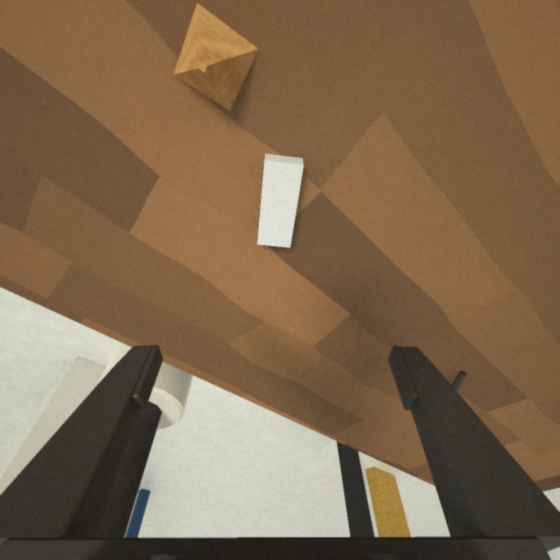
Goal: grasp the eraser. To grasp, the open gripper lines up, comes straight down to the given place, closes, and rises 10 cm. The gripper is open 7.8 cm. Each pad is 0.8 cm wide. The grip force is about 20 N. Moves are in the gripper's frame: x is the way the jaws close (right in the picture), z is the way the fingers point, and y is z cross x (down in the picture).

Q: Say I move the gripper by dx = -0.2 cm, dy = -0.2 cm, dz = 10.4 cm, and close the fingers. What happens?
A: It's held firmly, and lifts cleanly.

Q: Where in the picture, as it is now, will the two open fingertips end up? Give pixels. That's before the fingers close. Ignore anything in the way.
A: (209, 210) and (338, 211)

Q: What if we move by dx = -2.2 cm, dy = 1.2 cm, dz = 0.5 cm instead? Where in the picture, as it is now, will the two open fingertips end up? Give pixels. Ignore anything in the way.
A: (115, 359) and (322, 360)

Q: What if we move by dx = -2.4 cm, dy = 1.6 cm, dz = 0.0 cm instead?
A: (107, 377) and (317, 378)
